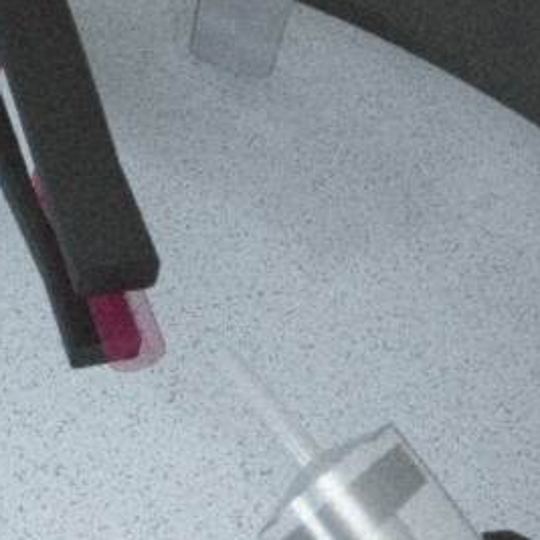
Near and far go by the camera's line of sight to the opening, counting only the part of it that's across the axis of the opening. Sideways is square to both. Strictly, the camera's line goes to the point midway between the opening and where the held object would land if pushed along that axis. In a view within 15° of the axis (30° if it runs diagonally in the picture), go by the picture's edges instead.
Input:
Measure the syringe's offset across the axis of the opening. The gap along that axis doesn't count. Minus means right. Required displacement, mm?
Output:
12.5 mm
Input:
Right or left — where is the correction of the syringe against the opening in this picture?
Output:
Left
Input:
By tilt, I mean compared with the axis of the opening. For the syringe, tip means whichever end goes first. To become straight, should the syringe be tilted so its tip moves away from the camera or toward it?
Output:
It should be tilted so its tip moves away from the camera.
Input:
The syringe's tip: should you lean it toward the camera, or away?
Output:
away
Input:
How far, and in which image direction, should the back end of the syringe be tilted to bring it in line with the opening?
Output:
19° to the left
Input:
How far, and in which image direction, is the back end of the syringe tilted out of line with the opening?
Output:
19° to the right
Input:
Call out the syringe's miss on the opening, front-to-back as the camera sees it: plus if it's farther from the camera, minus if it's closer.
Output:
-31.5 mm
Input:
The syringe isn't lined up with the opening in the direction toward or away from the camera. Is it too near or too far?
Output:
Too near
